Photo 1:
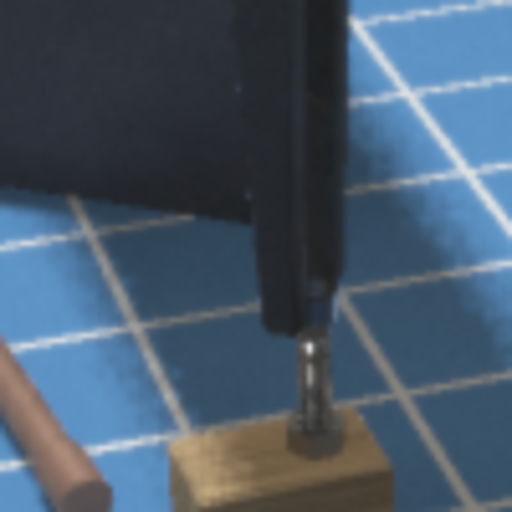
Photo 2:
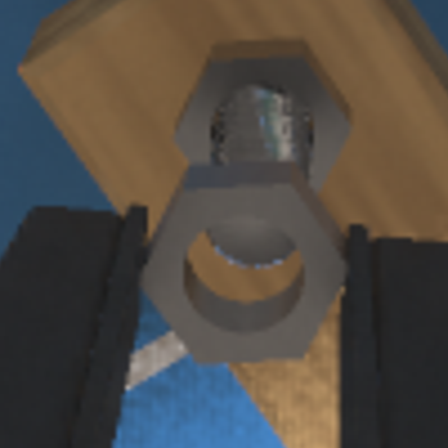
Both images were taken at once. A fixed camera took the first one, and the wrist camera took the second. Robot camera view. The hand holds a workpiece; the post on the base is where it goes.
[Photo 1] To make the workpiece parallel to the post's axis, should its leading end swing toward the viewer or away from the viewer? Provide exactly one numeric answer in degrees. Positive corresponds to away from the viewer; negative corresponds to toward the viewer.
0
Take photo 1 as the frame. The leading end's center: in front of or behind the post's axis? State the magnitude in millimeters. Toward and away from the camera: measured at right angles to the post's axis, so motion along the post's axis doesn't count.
Behind, 0.6 mm
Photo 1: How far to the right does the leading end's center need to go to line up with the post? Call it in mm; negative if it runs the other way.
+0.4
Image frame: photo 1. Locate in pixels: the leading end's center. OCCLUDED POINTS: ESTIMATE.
(310, 314)
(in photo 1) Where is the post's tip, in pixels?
(312, 332)
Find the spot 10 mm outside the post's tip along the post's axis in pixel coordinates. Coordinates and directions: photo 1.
(311, 281)
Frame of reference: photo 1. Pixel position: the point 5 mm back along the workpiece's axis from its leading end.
(309, 288)
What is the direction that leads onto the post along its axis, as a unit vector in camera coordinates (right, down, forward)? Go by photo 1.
[0.02, 0.89, 0.46]
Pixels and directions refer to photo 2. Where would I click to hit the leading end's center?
(246, 245)
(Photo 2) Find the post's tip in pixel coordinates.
(255, 218)
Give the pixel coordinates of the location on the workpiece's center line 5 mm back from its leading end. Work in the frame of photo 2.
(243, 274)
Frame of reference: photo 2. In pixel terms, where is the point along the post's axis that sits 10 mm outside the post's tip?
(250, 275)
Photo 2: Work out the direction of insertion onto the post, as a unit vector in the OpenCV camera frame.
[0.05, -0.28, 0.96]
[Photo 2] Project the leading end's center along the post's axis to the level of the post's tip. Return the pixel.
(247, 228)
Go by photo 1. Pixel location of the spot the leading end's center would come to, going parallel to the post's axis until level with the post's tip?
(310, 330)
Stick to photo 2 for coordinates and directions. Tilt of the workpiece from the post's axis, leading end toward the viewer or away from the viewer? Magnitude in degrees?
0°
